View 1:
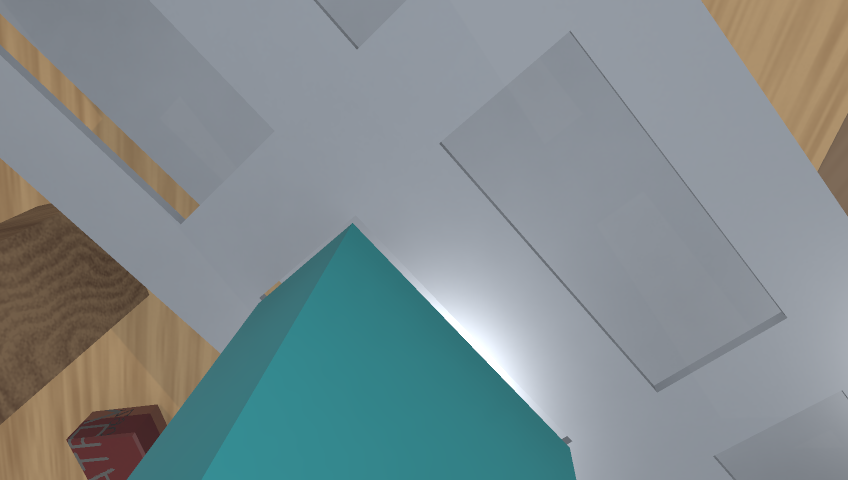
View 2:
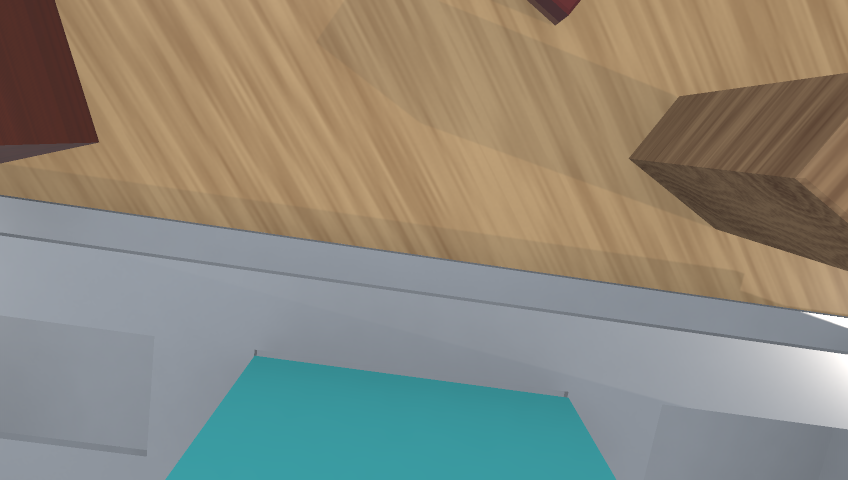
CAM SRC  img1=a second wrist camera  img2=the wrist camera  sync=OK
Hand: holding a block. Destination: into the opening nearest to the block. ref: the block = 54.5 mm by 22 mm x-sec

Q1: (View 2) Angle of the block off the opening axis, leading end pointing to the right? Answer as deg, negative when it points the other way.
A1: 0
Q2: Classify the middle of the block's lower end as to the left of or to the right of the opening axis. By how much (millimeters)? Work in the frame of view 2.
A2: 0.1 mm right
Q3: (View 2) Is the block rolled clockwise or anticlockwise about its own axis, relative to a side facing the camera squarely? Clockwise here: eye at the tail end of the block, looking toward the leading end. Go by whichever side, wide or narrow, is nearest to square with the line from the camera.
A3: Clockwise
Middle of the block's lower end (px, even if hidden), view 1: (419, 375)
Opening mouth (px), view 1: (420, 371)
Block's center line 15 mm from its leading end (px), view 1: (408, 438)
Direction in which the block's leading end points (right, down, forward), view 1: [0.09, -0.38, 0.92]
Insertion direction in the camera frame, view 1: [0.09, -0.38, 0.92]
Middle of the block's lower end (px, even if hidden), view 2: (404, 433)
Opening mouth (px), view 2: (404, 430)
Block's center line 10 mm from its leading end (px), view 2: (403, 467)
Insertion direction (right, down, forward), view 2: [-0.02, -0.19, 0.98]
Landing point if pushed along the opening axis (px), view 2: (404, 430)
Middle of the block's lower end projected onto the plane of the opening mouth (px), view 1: (419, 371)
